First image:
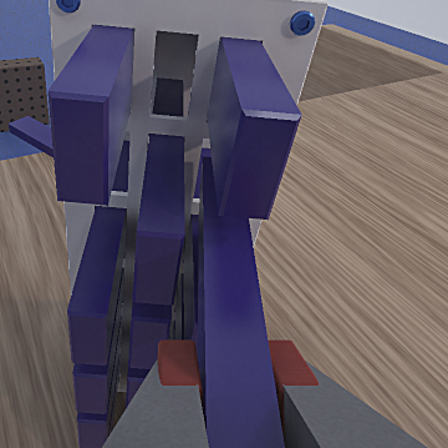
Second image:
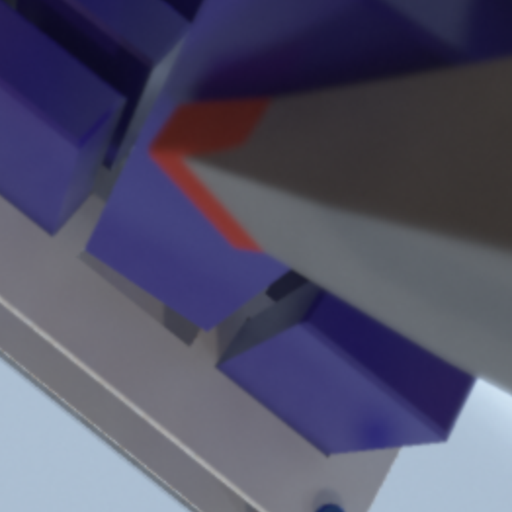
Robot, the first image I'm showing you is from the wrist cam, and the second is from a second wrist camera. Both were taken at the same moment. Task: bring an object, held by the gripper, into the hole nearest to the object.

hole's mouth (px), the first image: (214, 173)
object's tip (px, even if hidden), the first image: (217, 189)
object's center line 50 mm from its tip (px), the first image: (227, 346)
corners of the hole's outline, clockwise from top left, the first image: (203, 138), (239, 141), (225, 205), (192, 202)
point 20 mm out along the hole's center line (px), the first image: (220, 215)
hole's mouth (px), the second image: (152, 277)
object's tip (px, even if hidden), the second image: (160, 267)
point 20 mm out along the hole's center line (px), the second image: (176, 248)
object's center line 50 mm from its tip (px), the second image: (253, 152)
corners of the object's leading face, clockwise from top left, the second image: (118, 210), (228, 284), (204, 326), (90, 250)
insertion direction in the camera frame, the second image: [-0.27, 0.39, 0.88]
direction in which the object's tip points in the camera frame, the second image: [-0.29, 0.42, 0.86]
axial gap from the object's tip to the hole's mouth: 8 mm
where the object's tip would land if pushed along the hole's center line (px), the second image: (151, 278)
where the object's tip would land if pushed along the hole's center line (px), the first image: (215, 173)

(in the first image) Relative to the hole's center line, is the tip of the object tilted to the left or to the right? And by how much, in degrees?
right, 2°

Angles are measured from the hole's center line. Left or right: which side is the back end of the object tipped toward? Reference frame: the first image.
Left

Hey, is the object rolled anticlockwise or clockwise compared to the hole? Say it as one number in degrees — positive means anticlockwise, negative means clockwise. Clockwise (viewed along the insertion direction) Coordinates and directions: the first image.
+5

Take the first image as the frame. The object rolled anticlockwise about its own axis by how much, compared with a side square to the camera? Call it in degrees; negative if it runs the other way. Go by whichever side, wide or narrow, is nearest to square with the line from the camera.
-7
